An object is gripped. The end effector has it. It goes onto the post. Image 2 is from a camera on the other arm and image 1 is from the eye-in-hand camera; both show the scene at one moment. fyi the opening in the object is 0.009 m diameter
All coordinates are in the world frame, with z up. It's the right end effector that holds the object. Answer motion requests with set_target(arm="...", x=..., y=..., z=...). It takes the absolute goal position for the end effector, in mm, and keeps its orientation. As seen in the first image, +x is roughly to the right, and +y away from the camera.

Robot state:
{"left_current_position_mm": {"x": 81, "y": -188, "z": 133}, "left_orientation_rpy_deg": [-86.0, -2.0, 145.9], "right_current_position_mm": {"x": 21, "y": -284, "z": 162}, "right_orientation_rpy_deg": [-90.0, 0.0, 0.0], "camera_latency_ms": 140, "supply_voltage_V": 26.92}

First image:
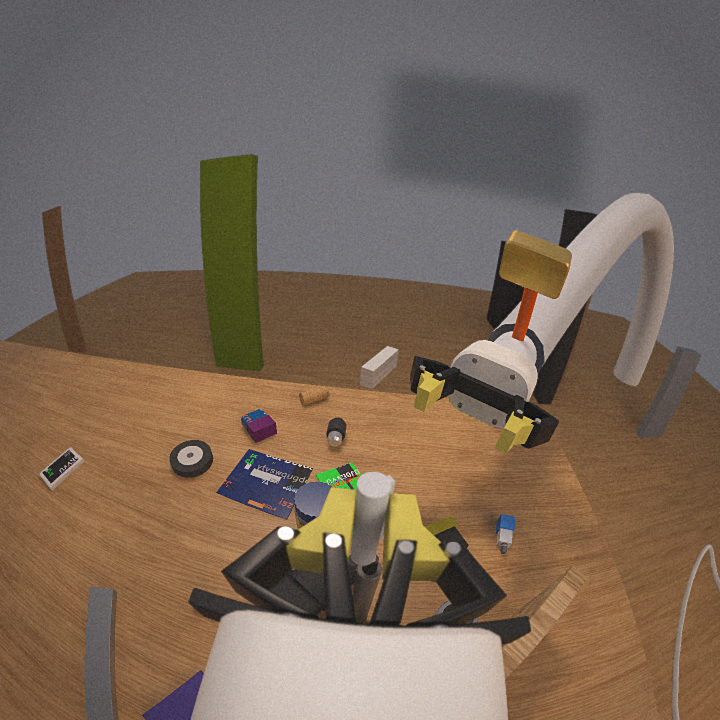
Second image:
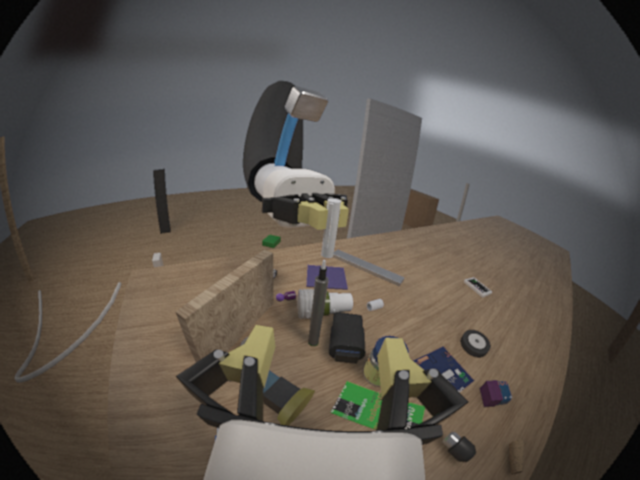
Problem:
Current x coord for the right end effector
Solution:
21 mm
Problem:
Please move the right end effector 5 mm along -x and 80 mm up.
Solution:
set_target(arm="right", x=16, y=-284, z=242)
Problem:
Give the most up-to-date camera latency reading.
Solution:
140 ms
